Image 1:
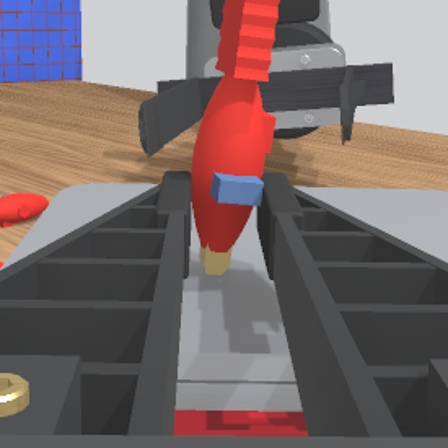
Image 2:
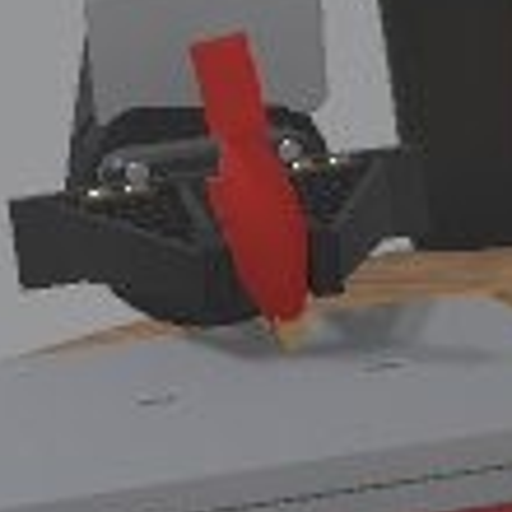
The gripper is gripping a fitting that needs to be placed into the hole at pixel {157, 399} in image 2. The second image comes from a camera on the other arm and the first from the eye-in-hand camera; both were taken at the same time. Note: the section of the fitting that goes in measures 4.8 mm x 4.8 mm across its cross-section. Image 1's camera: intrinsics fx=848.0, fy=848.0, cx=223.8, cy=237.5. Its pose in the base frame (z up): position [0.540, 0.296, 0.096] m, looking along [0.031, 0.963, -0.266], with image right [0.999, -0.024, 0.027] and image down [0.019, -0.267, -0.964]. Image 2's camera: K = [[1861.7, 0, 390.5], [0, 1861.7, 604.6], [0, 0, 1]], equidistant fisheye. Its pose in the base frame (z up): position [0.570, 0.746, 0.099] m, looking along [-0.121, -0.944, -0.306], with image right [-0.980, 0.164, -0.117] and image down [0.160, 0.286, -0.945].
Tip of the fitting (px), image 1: (212, 272)
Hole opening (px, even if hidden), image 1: (320, 239)
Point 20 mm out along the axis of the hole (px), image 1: (325, 147)
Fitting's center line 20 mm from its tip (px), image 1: (227, 167)
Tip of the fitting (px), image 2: (293, 347)
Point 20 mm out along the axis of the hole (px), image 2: (138, 268)
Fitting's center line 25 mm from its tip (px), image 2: (256, 200)
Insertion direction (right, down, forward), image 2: [0.12, 0.94, 0.31]
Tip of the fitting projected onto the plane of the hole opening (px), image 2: (293, 349)
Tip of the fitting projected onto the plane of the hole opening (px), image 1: (212, 274)

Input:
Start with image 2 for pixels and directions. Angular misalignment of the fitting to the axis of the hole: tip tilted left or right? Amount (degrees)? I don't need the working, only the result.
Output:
Right, 6°

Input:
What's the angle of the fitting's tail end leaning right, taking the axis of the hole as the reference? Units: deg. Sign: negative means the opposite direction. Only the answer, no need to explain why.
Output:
-6

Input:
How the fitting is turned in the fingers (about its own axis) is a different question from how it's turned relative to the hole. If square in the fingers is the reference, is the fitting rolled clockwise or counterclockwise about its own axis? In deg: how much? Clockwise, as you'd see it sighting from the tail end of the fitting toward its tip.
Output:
Can't tell exactly from this view: somewhere between 10° clockwise and 51° counterclockwise. I'd look again from closer, or from another side.

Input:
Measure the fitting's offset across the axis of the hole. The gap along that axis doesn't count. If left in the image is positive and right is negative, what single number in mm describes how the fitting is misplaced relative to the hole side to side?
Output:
-22.1 mm

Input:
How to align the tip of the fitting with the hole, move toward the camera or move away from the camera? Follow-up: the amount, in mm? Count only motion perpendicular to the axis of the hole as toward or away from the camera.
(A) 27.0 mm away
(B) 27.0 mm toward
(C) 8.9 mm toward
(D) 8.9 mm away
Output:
B

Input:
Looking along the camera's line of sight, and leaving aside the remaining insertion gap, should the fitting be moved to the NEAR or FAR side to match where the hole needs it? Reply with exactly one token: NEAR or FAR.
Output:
NEAR

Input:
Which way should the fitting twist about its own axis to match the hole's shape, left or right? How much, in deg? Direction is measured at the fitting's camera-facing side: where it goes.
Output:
Unclear from this view: probably between 61° left and 0°. A closer look or another angle would help.
